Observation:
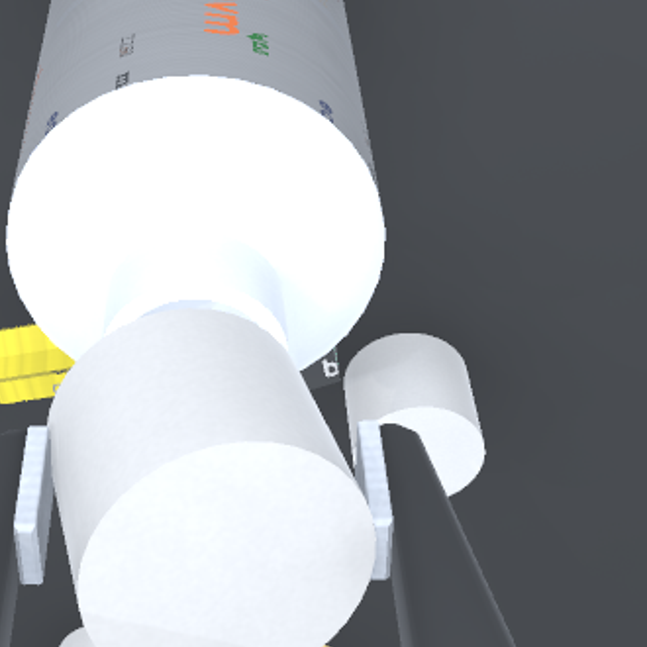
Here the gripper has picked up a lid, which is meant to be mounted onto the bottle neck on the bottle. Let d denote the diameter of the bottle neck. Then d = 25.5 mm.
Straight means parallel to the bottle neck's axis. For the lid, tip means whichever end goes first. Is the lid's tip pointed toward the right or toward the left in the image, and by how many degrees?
Toward the left, 12°
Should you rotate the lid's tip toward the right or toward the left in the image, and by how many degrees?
Toward the right, 12°
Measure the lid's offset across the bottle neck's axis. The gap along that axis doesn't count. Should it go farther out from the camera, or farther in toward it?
Farther out from the camera, 18.2 mm.
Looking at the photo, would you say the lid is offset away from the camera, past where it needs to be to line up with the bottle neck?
No
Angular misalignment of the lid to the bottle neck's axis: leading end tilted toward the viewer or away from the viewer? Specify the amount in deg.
9° away
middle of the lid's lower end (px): [177, 422]
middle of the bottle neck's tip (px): [194, 359]
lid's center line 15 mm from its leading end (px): [207, 507]
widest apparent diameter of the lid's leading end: 264 px
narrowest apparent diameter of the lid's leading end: 216 px
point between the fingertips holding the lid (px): [203, 450]
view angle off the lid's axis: 36°
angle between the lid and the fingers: 15°
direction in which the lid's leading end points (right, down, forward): [-0.22, -0.37, 0.90]
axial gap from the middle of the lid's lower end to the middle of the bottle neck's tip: 31.3 mm
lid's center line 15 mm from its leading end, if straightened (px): [174, 527]
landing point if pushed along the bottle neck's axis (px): [181, 251]
